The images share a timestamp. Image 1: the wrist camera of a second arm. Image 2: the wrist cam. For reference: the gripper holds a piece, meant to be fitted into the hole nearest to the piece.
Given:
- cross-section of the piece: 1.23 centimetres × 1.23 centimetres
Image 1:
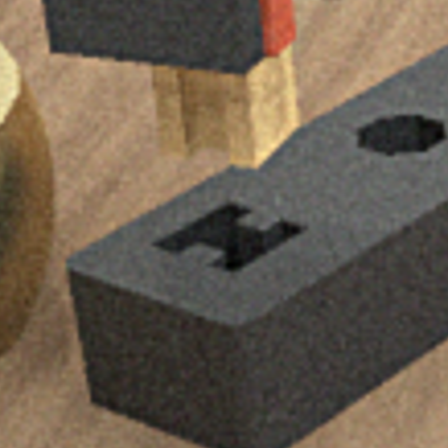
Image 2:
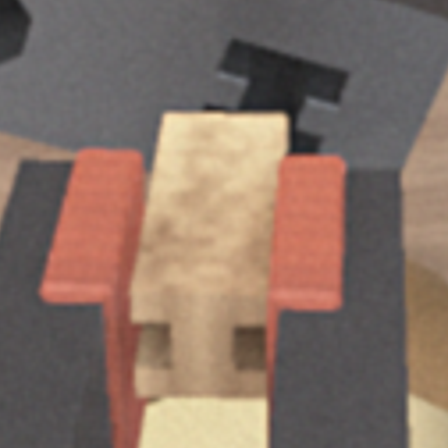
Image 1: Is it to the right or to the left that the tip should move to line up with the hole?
left
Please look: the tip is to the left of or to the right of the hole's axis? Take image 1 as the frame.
right
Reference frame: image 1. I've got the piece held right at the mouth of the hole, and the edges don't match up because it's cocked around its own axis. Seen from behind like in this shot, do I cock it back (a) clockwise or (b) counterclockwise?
a
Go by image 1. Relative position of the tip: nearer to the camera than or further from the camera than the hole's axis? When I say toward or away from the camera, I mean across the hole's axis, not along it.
further
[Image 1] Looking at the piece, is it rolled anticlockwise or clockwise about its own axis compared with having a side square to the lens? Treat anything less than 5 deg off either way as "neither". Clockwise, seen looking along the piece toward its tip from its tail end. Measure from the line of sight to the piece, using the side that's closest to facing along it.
clockwise
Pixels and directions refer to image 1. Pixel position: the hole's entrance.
[229, 235]
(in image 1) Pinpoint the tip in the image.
[231, 140]
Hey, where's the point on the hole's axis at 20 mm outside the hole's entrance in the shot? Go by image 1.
[207, 82]
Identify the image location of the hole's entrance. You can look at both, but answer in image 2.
[271, 106]
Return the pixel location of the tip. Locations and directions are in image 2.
[226, 164]
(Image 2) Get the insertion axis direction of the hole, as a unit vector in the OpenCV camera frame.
[-0.01, -0.55, 0.84]
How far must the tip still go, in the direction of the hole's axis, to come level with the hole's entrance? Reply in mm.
10.5 mm
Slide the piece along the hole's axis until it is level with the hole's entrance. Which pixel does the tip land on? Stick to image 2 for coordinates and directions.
[231, 108]
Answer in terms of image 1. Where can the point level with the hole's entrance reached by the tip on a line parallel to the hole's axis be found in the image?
[241, 218]
